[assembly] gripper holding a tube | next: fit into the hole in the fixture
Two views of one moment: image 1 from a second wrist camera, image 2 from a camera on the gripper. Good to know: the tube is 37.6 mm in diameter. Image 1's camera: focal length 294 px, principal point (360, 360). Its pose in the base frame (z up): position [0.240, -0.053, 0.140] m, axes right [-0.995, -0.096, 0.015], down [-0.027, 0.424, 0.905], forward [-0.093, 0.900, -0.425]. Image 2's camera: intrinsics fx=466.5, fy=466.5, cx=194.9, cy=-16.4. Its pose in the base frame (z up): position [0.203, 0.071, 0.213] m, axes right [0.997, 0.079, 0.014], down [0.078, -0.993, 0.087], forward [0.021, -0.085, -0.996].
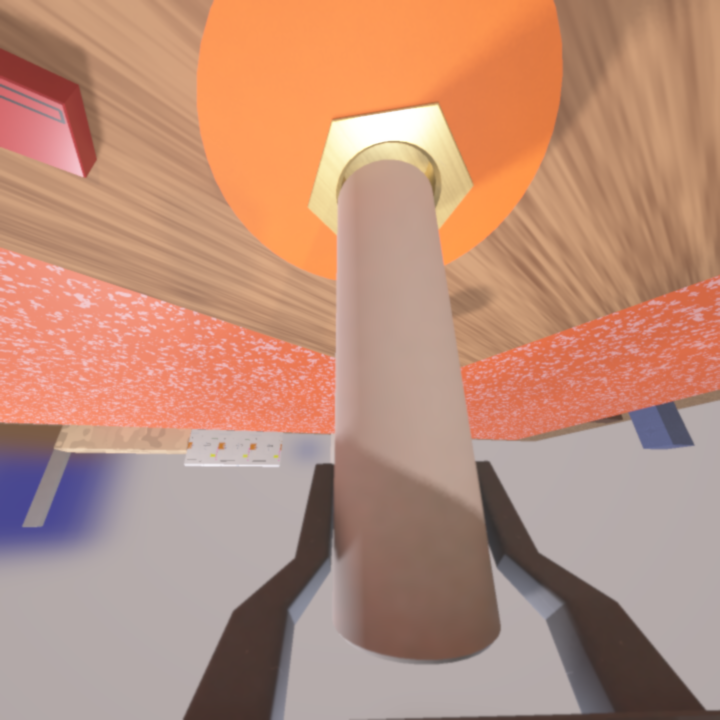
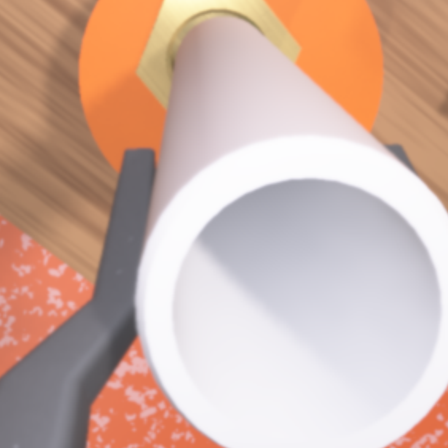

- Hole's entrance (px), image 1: (388, 197)
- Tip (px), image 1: (384, 206)
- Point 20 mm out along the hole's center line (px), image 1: (391, 232)
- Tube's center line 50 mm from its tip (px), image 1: (392, 315)
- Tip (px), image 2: (223, 64)
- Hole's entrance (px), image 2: (218, 60)
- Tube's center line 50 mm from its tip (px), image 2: (235, 100)
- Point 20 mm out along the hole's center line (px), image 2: (221, 74)
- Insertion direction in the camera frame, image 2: [-0.01, -0.09, 1.00]
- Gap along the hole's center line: 5.6 mm
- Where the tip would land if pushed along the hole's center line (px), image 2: (222, 60)
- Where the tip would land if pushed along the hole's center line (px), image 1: (384, 197)
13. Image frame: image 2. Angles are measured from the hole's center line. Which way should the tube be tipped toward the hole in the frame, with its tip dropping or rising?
rising
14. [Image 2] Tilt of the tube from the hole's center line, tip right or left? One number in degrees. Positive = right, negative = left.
0
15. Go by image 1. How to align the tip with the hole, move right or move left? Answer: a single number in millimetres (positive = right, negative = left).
1.6
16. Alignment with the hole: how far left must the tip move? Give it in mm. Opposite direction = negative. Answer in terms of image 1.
-1.6
